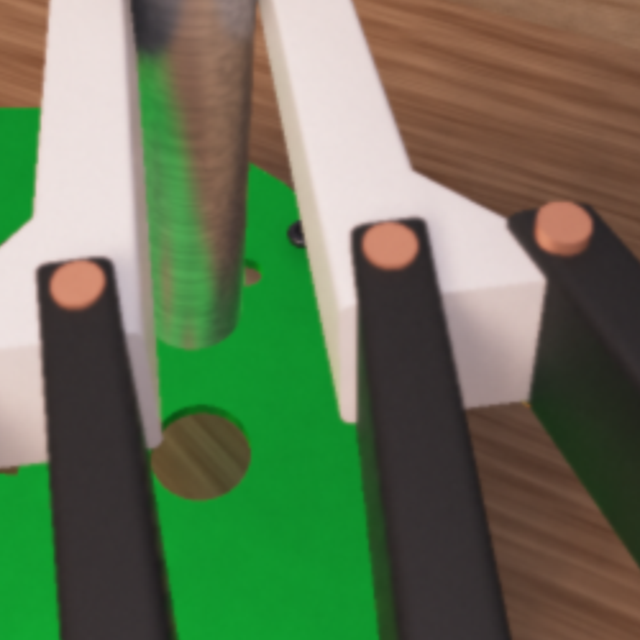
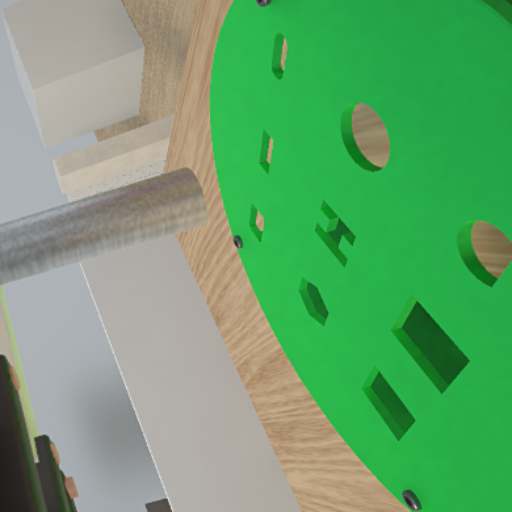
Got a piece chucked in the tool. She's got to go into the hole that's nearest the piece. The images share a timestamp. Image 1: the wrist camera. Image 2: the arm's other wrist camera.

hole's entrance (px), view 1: [200, 451]
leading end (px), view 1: [192, 305]
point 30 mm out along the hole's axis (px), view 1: [193, 353]
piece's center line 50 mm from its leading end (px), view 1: [193, 74]
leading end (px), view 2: [193, 196]
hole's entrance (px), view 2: [363, 137]
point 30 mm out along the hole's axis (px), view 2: [245, 177]
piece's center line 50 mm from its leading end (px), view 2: [11, 251]
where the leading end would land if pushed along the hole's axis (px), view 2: [366, 137]
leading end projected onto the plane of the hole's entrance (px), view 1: [203, 455]
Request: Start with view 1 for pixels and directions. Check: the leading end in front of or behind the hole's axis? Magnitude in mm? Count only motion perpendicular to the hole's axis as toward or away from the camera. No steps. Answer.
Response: in front, 1 mm
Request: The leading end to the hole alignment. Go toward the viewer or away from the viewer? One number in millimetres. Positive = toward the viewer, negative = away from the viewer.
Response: -1
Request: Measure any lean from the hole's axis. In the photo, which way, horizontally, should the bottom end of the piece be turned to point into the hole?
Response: Right
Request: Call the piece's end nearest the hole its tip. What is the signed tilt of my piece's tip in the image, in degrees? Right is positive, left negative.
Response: -3°
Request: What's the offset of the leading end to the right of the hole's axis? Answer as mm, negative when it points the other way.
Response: 0
